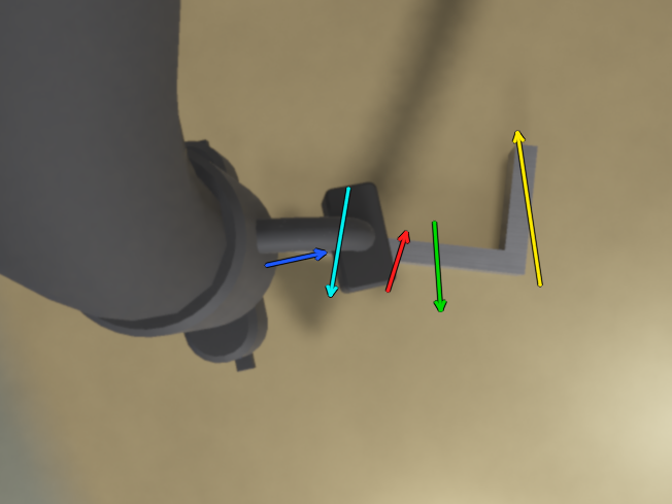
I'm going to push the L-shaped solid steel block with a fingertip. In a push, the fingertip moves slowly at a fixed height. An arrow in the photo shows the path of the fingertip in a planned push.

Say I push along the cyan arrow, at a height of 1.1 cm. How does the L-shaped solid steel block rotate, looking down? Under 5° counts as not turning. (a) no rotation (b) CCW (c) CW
b

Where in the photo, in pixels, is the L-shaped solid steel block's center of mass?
[435, 236]

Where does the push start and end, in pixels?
From [348, 188] to [330, 295]
